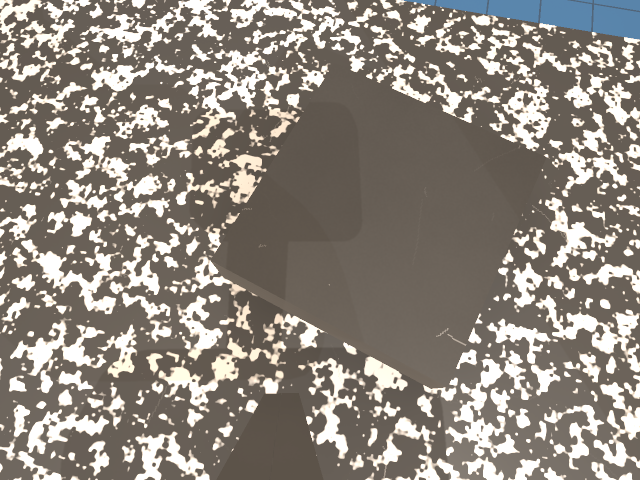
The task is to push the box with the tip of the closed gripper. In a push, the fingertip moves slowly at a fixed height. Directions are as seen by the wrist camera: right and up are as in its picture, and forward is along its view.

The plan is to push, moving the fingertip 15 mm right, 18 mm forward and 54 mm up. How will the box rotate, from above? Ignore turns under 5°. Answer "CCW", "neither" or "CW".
CW
